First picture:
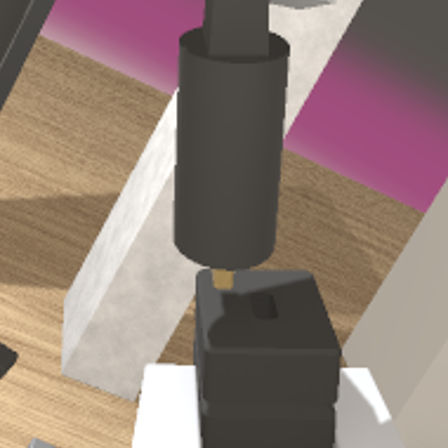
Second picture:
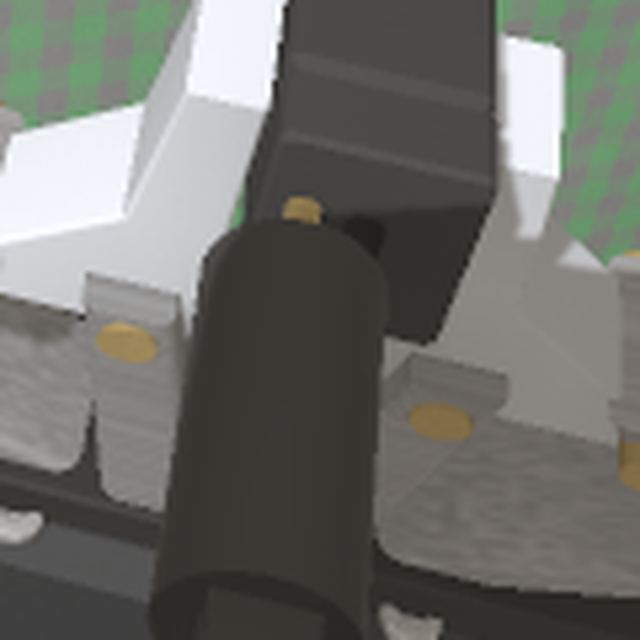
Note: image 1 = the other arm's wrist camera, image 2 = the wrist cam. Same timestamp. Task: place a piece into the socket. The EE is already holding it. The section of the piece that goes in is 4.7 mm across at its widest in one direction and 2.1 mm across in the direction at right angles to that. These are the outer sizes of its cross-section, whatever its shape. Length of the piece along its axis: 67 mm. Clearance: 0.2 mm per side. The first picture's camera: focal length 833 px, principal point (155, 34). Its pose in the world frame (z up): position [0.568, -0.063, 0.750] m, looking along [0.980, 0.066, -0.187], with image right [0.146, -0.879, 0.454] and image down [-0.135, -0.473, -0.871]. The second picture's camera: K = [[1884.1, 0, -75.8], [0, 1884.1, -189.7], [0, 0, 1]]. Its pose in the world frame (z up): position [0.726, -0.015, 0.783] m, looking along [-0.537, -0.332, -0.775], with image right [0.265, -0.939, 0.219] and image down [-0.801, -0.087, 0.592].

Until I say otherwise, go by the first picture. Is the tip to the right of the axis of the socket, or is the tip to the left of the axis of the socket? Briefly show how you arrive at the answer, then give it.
Tip at (221, 276), socket at (263, 305)
Gap along the axis ≈ 1.7 mm
Pushed straight in, it lands at (221, 291)
Its miss has a component of 43.2 px to the left
Scale that way ≈ 9.66 px/mm
Offset = 43.2 / 9.66 = 4.5 mm
=> left
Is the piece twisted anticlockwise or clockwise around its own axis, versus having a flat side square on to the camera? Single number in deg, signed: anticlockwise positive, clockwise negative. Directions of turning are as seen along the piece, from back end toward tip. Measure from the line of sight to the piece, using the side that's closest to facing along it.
8
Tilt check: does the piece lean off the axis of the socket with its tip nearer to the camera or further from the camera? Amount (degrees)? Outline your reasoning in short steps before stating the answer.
If it were straight, the piece would be seen about 61° from end-on
It's seen about 57° from end-on
Its back end leans 61 - 57 = 4° nearer to the camera, so its tip points further from the camera
=> further, 4°
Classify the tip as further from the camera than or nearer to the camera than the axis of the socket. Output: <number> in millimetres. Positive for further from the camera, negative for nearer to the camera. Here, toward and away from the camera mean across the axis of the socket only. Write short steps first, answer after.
The first picture: tip at (221, 276), socket at (263, 305)
The second picture: tip at (298, 221), socket at (359, 246)
Let g be the gap along the axis, d the offset away from the first picture's camera, and s the offset to the right in the first picture
s ≈ -4.5 mm
In the first picture it looks 2.5 mm out along the axis: 0.86 g + 0.51 d + 0.01 s = 2.5
In the second picture it looks -1.1 mm out along the axis: 0.73 g - 0.64 d + 0.22 s = -1.1
Solving: g = 1.7 mm, d = 2.1 mm
=> 2.1
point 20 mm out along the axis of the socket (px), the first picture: (274, 120)
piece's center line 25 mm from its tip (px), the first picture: (233, 52)
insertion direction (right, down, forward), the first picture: [-0.02, 0.97, 0.23]
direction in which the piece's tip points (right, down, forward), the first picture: [-0.02, 0.95, 0.30]
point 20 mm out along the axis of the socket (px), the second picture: (343, 532)
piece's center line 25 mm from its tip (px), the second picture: (256, 618)
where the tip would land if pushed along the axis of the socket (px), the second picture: (300, 200)
